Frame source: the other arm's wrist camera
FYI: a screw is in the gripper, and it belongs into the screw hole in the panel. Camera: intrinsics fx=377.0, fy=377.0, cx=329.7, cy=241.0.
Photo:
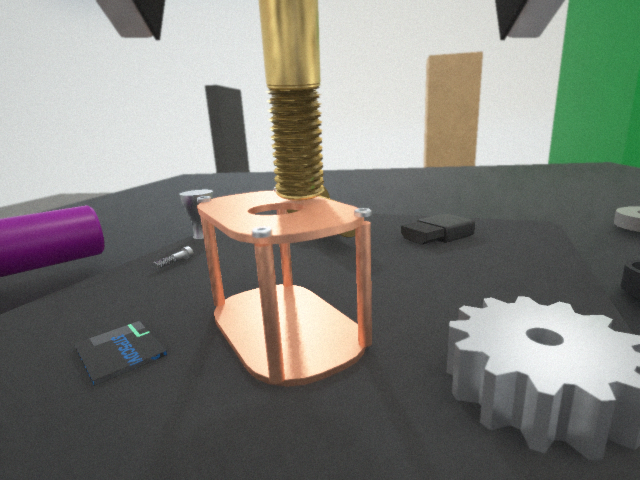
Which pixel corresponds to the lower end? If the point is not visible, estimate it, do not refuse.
(300, 192)

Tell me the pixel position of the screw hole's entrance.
(276, 208)

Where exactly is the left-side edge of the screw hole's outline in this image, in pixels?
(247, 210)

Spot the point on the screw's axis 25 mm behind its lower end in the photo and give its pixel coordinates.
(296, 128)

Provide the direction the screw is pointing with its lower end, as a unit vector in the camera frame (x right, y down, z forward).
[0.02, 0.89, 0.45]

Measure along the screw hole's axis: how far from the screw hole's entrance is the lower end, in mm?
2.9 mm

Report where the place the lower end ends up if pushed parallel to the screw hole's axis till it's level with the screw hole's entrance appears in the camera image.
(300, 199)

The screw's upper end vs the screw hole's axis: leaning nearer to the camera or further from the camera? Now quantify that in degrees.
9 deg nearer

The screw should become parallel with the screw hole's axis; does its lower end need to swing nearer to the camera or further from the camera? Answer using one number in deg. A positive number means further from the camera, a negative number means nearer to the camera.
-9

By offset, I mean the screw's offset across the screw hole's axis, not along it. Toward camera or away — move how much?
14.4 mm toward the camera.

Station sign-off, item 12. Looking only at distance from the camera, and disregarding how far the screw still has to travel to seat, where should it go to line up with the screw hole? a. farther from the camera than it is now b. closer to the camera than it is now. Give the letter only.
b

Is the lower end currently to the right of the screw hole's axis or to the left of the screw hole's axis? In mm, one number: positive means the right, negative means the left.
9.6

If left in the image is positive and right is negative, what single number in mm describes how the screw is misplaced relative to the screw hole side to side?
-9.6 mm

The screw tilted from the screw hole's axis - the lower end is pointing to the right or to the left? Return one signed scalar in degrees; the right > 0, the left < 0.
0

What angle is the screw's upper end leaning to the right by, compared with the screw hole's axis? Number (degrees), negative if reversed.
0
